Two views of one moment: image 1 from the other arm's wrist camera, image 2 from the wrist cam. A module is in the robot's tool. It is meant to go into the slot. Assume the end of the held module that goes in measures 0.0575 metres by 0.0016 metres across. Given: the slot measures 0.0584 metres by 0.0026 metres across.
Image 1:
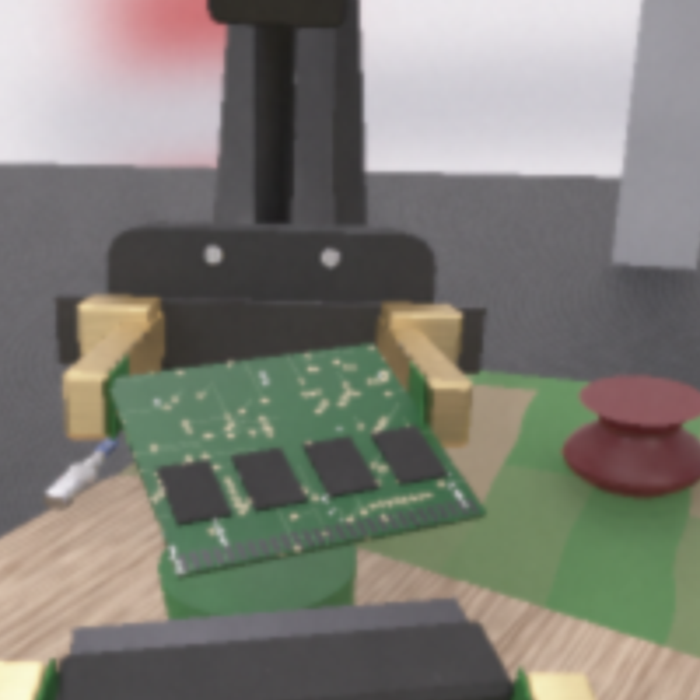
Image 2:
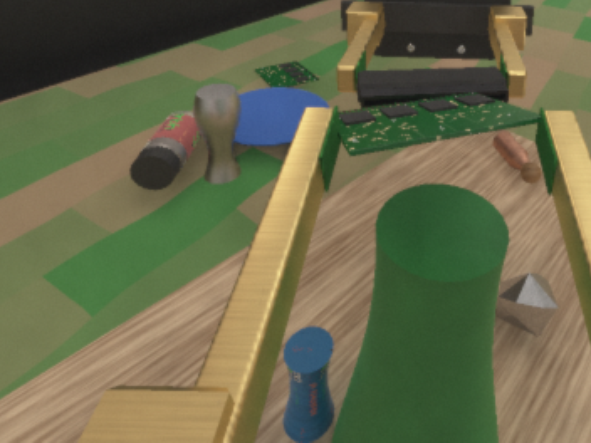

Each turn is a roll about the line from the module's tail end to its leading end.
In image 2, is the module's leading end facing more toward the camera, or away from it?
Away
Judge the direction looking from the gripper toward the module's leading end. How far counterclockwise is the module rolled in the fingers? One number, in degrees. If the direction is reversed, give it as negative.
5.3
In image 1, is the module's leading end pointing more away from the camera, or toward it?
Toward
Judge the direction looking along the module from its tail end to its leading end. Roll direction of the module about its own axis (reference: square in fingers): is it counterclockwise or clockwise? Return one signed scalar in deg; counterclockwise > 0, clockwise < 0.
5.3
